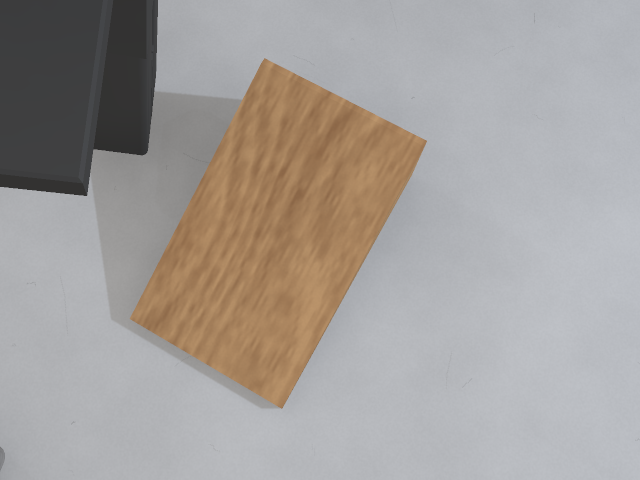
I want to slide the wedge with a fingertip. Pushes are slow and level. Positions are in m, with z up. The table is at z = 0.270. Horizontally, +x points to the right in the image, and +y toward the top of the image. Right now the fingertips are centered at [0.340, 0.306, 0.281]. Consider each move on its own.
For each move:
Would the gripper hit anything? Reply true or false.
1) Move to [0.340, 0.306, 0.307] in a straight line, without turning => false
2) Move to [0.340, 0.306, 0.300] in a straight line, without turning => false
